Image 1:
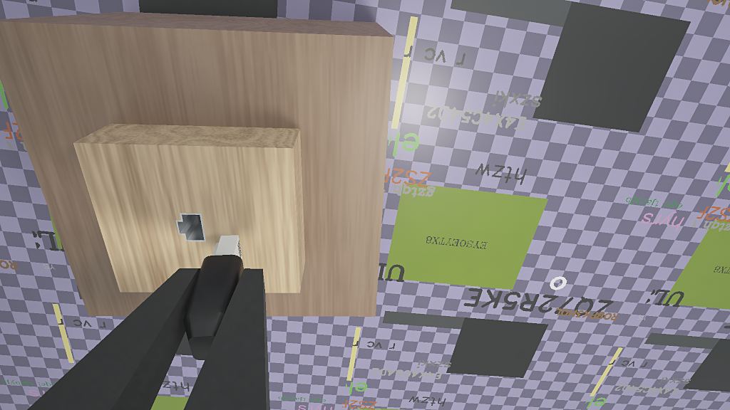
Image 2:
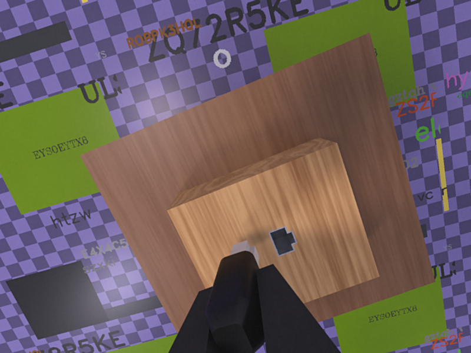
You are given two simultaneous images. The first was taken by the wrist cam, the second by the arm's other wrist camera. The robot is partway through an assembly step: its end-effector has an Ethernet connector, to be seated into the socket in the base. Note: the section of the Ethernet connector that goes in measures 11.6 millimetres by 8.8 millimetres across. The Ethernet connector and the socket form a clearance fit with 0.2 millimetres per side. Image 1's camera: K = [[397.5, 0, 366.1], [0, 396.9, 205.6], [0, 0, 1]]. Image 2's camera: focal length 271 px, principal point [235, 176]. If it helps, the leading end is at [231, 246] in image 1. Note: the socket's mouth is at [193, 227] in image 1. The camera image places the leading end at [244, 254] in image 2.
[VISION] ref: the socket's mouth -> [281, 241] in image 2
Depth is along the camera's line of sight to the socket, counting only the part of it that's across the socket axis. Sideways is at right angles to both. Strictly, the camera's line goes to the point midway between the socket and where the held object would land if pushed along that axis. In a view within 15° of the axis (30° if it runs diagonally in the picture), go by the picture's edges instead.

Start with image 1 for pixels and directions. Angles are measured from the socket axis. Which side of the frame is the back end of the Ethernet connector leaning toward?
Right
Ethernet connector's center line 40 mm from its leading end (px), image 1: [211, 325]
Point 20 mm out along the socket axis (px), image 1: [174, 255]
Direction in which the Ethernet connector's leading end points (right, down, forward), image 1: [-0.13, -0.53, 0.84]
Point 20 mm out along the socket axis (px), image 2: [291, 265]
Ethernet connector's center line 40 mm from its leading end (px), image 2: [236, 319]
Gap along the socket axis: 7.1 mm
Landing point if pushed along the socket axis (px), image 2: [244, 246]
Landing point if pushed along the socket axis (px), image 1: [236, 237]
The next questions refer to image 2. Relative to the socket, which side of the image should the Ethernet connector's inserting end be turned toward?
Left
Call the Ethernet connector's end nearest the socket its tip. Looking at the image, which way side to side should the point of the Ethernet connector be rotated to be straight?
Left
